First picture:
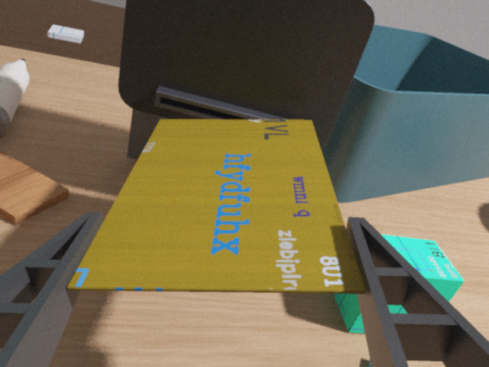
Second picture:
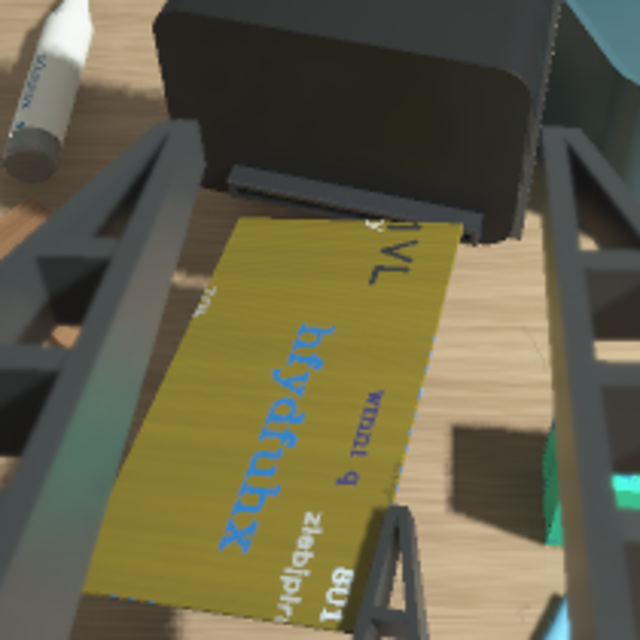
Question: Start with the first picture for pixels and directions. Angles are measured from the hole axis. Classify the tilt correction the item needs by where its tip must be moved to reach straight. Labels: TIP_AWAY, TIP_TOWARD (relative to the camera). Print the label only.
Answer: TIP_TOWARD

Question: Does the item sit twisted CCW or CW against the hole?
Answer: It sits twisted 14.7° CCW.

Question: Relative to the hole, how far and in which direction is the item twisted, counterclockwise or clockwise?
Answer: It's twisted 14.7° counterclockwise.
